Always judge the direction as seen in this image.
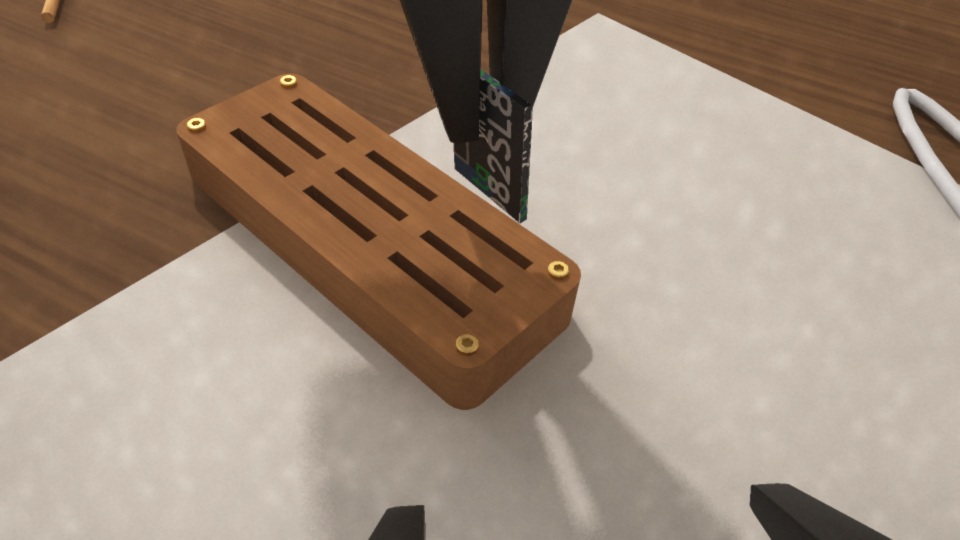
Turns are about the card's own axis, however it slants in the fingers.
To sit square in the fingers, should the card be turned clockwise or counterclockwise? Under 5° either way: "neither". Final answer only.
Clockwise

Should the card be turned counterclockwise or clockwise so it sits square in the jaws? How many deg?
Clockwise, 23°
